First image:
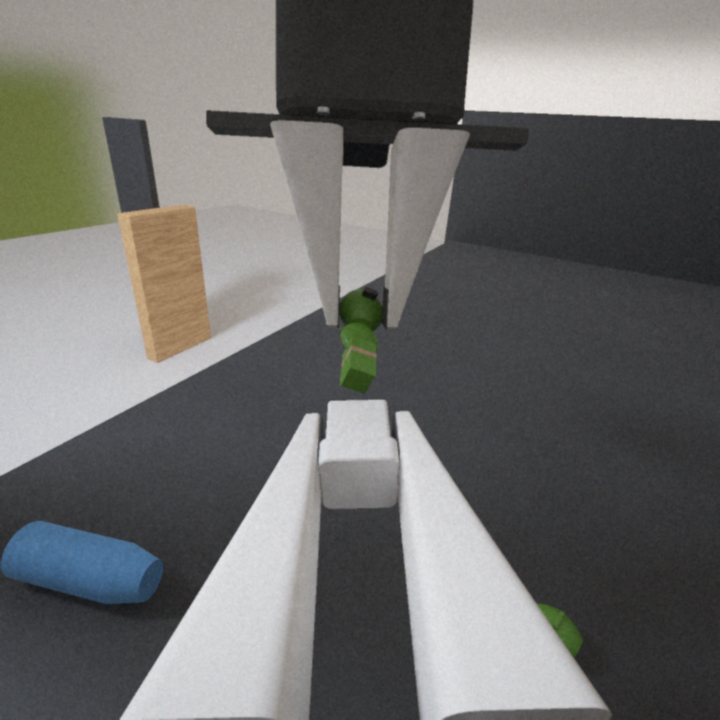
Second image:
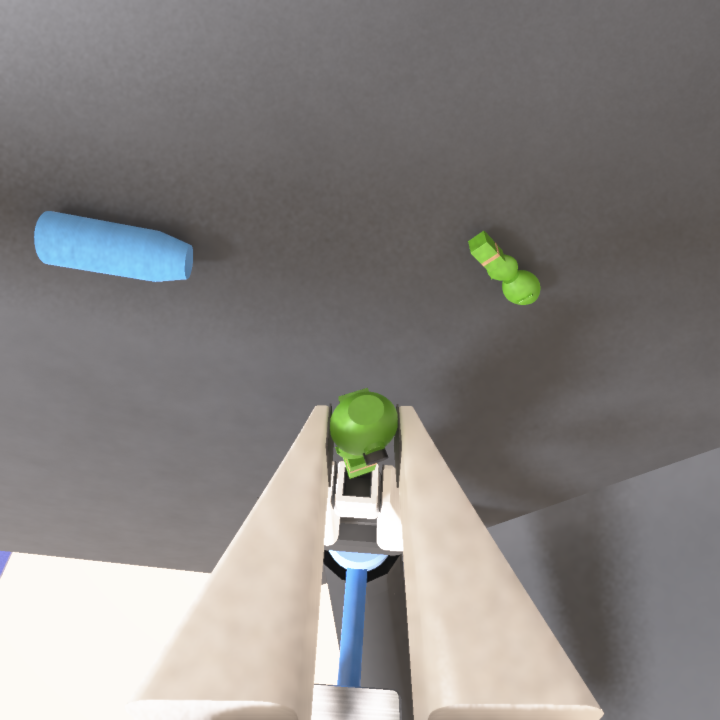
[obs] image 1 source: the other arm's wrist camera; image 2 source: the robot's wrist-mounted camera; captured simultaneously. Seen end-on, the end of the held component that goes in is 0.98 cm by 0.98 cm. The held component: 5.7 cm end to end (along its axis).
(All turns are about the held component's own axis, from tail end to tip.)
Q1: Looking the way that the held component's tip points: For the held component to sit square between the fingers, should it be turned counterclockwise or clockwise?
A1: clockwise

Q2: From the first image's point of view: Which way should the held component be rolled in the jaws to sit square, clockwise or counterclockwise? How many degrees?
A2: counterclockwise, 20°
